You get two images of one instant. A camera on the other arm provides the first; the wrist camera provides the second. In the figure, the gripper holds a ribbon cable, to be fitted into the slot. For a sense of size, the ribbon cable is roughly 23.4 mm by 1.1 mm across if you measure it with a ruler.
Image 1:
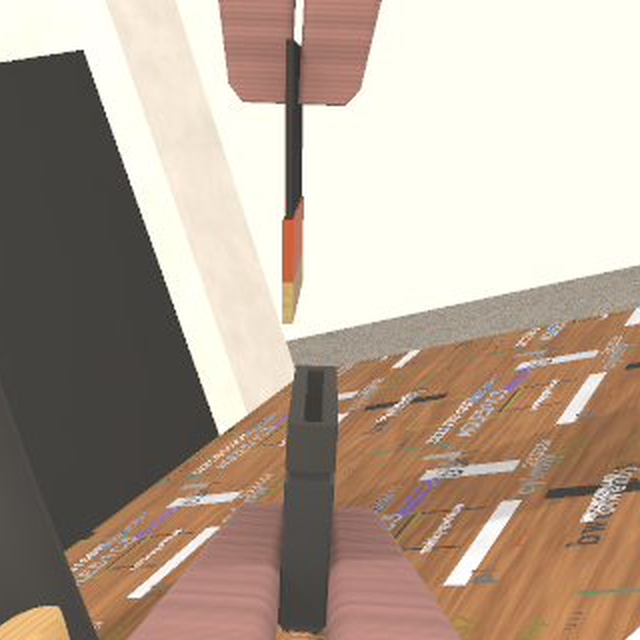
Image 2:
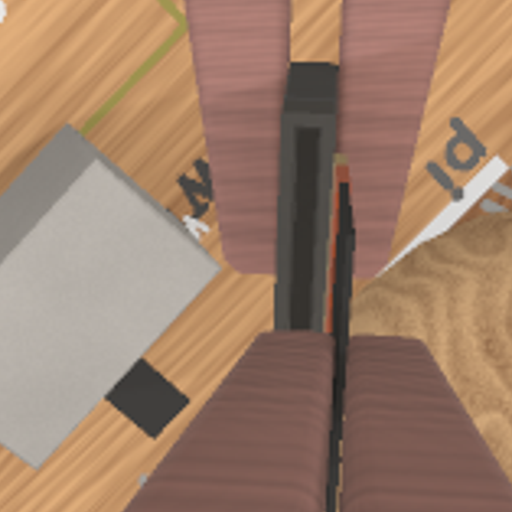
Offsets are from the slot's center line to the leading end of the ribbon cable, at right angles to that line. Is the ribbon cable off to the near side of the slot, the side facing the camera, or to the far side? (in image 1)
near
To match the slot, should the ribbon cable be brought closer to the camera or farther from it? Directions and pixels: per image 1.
Farther
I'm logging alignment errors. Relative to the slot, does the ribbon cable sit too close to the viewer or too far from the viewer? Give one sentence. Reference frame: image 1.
It sits too close to the viewer.
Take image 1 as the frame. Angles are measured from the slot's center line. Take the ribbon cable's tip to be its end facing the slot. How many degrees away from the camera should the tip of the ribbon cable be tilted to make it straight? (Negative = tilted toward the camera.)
-2°
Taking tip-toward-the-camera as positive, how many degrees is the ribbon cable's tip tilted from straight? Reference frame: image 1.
-2 degrees
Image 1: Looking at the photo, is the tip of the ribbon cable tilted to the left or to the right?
To the right.
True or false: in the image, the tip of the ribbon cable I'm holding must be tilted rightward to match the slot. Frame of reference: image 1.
False
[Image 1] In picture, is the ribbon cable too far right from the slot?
No
